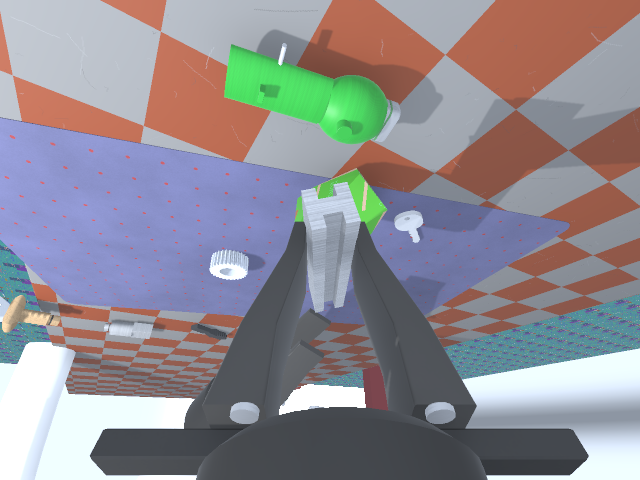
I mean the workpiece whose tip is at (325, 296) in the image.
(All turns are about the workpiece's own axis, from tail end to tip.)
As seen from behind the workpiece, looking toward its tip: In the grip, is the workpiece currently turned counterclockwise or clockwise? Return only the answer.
counterclockwise
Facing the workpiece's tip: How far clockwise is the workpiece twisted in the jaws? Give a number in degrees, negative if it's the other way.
14
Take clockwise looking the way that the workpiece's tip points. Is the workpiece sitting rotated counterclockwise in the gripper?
yes
